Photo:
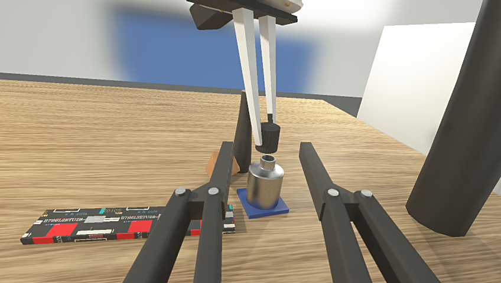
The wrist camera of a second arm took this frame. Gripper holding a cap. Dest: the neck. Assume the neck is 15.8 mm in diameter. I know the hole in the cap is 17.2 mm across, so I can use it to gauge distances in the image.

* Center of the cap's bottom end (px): (266, 148)
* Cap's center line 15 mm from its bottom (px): (267, 134)
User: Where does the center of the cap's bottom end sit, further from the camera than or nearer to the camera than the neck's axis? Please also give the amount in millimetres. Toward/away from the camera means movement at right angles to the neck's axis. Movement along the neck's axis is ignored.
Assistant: Can't tell exactly from this view: somewhere between 10 mm nearer and 0 mm. A closer look or another angle would help.
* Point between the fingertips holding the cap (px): (266, 141)
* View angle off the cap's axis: 63°
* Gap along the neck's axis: 12 mm
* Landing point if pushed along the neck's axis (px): (264, 159)
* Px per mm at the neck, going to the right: 1.0
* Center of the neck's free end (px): (268, 158)
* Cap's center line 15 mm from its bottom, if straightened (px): (268, 134)
